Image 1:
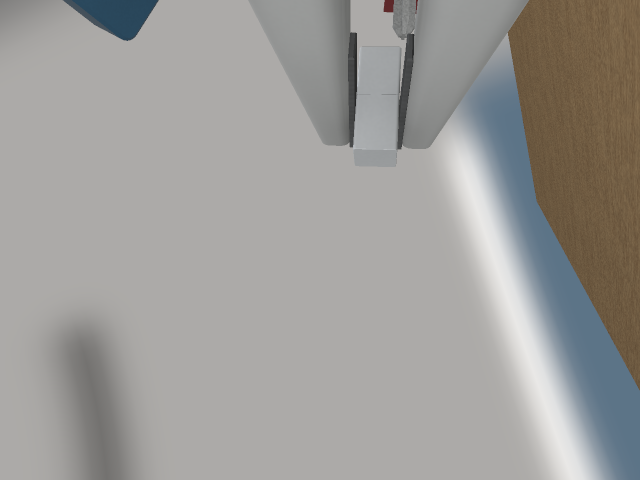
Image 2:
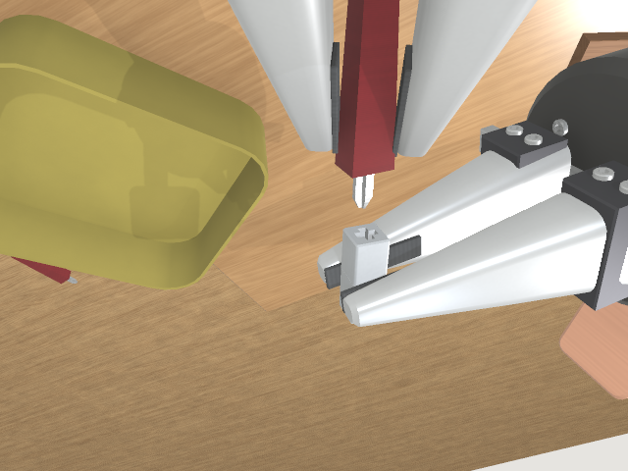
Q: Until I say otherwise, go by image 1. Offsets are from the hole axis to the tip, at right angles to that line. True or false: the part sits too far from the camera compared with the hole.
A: False
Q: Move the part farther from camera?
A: Yes
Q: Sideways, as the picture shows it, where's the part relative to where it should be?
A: Too far right
